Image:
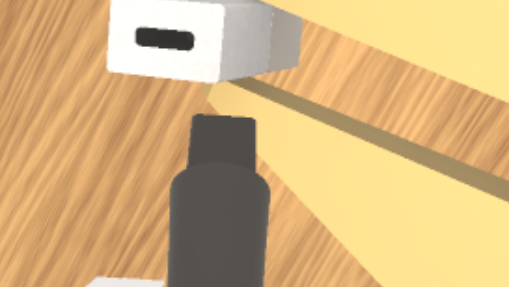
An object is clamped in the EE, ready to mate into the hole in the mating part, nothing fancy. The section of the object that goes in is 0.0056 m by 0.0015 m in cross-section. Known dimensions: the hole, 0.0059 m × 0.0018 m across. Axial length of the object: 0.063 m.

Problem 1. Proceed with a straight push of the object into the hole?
No. Swing the object's rear end 22.6 degrees toward the top of the picture and 15.1 degrees away from the viewer, pivoting on its leading end. Twist it 2.7 degrees anticlockwise, as seen from its rear end. Shift the object 8.2 mm toward the top of the picture and 6.3 mm away from the viewer. Then slide it straight in.
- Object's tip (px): (223, 122)
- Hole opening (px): (164, 38)
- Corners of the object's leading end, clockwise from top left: (192, 113), (257, 117), (255, 132), (191, 128)
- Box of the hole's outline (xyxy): [134, 26, 195, 51]
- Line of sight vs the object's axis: 25.2 degrees
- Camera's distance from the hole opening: 12.4 cm
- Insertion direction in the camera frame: [0.42, -0.16, 0.89]
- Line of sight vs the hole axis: 22.9 degrees
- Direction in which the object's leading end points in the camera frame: [0.09, -0.49, 0.87]
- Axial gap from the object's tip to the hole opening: 5.1 mm
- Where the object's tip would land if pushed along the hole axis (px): (243, 117)
